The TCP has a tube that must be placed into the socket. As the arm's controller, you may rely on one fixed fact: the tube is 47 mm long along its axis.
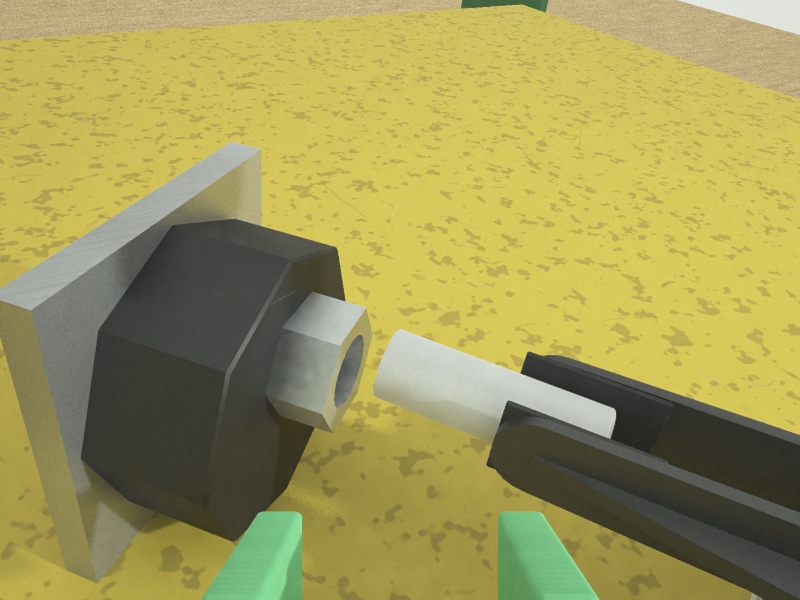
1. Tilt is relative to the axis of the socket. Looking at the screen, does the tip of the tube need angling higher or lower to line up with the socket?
Lower

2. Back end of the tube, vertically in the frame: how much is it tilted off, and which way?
3.6°, down
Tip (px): (388, 363)
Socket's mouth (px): (349, 371)
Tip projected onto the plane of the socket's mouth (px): (352, 351)
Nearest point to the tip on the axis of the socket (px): (385, 382)

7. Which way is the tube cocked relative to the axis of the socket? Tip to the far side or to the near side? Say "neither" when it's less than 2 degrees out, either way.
neither
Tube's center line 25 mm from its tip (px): (499, 405)
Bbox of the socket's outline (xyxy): [334, 334, 363, 407]
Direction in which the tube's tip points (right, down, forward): [-0.92, -0.33, 0.23]
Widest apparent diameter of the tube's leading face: 72 px
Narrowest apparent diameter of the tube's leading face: 15 px

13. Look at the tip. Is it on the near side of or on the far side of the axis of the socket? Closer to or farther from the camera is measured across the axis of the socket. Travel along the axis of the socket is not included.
Near side

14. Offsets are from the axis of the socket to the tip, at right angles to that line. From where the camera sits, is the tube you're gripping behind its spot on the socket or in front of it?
In front
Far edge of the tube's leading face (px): (395, 365)
